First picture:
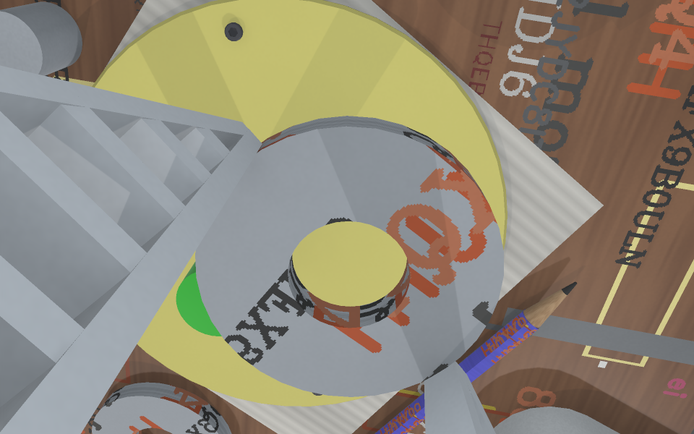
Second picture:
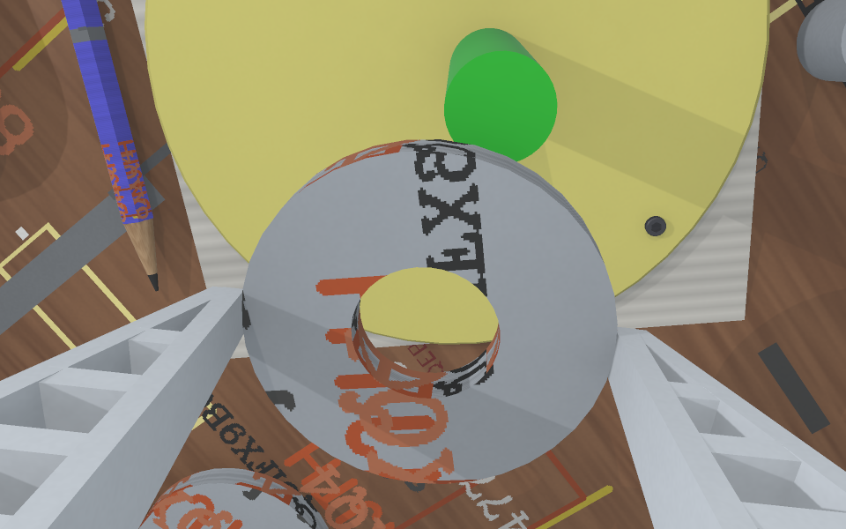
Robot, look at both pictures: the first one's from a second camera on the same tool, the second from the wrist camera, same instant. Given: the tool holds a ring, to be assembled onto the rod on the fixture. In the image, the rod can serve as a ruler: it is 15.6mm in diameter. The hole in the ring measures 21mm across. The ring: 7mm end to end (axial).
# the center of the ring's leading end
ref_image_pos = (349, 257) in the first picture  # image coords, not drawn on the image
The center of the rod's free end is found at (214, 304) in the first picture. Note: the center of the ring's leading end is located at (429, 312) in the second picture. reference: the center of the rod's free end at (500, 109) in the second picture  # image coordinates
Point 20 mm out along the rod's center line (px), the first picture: (182, 367)
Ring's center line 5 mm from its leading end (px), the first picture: (349, 271)
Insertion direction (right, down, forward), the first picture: [0.05, -0.39, 0.92]
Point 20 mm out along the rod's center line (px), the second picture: (509, 141)
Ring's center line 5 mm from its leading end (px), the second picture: (426, 329)
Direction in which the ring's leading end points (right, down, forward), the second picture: [0.09, -0.40, 0.91]
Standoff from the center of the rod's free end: 4.8 mm
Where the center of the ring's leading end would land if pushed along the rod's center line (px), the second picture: (430, 298)
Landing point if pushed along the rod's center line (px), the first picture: (350, 246)

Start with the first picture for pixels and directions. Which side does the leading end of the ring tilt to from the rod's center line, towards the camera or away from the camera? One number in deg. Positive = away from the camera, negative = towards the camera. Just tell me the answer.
0

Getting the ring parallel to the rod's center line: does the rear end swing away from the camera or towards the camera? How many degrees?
0°

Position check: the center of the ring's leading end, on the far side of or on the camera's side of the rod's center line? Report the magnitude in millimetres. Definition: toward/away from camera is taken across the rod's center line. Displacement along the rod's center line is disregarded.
Camera's side, 21.9 mm

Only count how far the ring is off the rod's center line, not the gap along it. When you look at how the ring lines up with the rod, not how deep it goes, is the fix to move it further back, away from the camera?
Yes

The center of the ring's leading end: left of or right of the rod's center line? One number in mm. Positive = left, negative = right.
-21.8

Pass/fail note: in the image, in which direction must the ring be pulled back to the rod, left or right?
Left

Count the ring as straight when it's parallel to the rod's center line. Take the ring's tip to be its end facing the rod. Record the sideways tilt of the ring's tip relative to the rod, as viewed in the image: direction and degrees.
Left, 2°

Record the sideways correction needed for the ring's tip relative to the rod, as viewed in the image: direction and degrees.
Right, 2°
